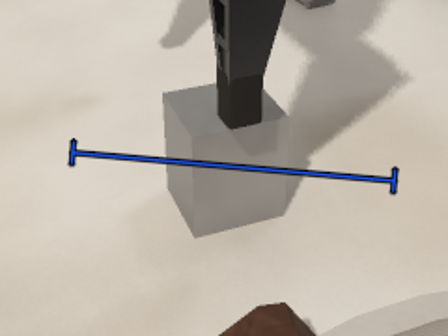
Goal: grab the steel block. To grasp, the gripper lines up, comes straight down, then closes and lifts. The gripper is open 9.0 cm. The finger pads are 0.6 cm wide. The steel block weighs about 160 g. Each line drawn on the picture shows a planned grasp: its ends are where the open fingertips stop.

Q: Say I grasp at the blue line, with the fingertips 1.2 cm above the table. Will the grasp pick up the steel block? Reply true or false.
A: true
